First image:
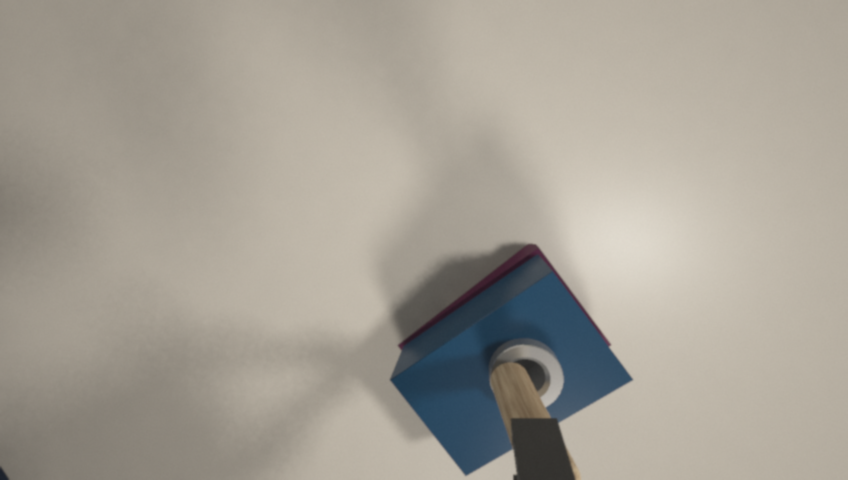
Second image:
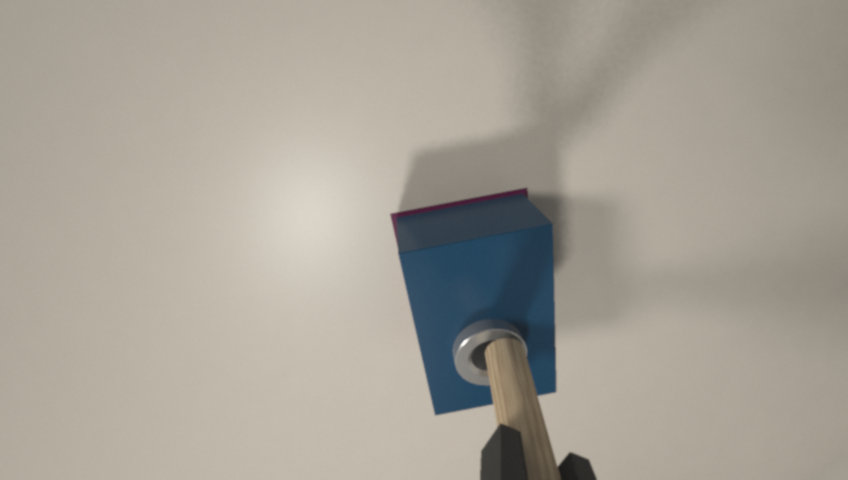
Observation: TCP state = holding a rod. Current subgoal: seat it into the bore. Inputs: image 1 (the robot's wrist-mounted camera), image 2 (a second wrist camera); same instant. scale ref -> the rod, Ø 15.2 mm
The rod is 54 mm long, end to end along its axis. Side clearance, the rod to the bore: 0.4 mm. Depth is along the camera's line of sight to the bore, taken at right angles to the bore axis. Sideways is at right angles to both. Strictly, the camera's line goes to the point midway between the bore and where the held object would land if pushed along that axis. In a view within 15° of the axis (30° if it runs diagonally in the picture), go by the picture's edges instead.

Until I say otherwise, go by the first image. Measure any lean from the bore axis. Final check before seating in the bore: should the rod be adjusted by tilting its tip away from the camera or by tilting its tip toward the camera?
It should be adjusted by tilting its tip 3.5° away from the camera.

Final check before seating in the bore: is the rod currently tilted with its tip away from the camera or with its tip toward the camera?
It is tilted with its tip 3.5° toward the camera.

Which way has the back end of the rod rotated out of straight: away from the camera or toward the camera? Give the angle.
Away from the camera, 3.5°

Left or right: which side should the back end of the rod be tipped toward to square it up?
Left

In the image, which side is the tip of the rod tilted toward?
Left

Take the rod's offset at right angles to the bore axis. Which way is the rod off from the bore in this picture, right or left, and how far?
Left, 6.9 mm

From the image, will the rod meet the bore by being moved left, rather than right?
No

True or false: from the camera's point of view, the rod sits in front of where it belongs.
True

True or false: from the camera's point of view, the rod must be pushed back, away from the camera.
True
